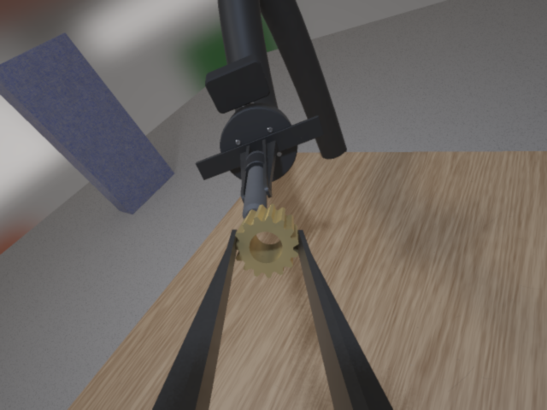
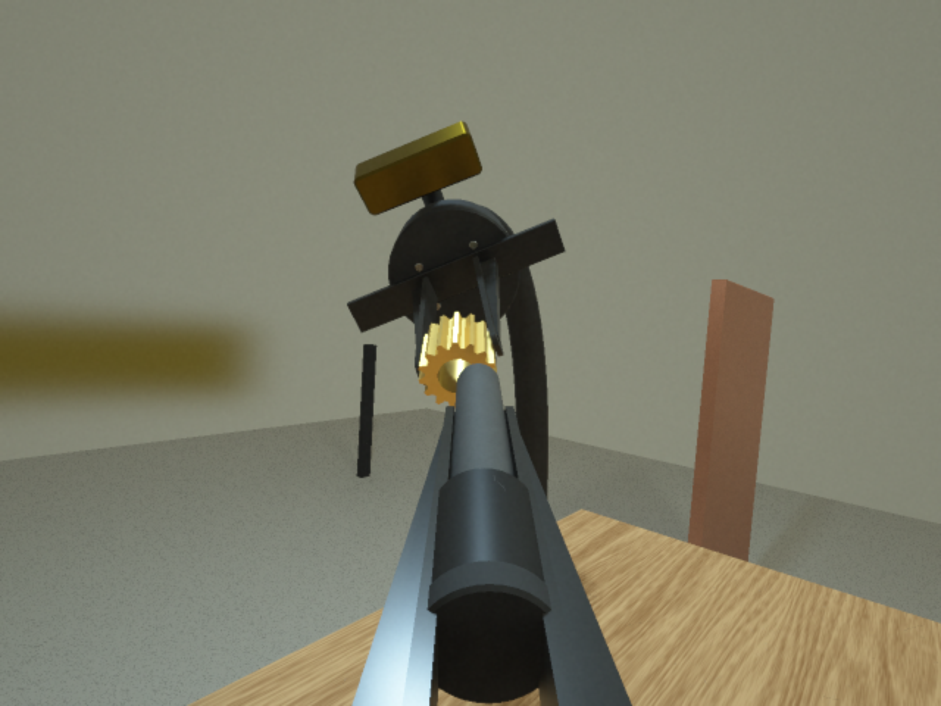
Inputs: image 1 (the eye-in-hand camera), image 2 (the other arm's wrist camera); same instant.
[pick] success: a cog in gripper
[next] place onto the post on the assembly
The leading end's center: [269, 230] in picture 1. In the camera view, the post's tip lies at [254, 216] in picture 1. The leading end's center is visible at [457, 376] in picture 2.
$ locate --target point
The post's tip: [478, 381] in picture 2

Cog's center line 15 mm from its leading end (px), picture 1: [267, 241]
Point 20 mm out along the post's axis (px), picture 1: [253, 235]
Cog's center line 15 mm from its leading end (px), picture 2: [458, 355]
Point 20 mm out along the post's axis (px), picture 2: [477, 362]
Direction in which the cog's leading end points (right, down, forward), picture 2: [-0.01, 0.50, -0.86]
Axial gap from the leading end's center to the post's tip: 14.4 mm
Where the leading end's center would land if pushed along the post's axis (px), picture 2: [456, 391]
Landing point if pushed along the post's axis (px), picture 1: [269, 217]
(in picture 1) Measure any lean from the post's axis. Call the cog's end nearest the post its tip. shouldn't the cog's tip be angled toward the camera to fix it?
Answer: yes
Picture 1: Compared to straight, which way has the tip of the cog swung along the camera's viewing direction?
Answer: Away from the camera
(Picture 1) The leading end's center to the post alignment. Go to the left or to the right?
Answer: Left
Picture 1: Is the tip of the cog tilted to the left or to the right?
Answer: The tip is tilted to the right.
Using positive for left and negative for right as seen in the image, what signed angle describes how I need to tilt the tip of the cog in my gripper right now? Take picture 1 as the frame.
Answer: 5°
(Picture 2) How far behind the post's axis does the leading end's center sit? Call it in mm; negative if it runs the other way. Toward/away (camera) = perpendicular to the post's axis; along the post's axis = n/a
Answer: 3.7
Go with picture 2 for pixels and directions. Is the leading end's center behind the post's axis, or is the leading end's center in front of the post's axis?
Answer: Behind
